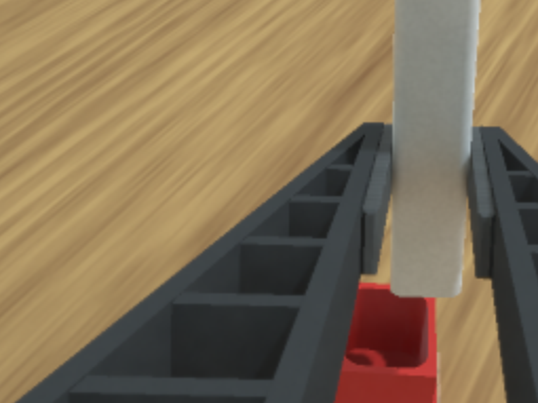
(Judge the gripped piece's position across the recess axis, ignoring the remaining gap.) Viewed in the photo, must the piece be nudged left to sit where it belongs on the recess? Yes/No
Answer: Yes

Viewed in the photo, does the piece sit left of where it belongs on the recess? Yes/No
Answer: No

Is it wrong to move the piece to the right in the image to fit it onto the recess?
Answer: Yes

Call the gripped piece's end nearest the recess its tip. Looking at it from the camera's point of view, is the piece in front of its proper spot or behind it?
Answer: behind

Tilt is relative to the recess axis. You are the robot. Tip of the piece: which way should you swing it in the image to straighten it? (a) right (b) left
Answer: b

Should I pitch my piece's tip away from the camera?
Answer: No.

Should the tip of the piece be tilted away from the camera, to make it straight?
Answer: No
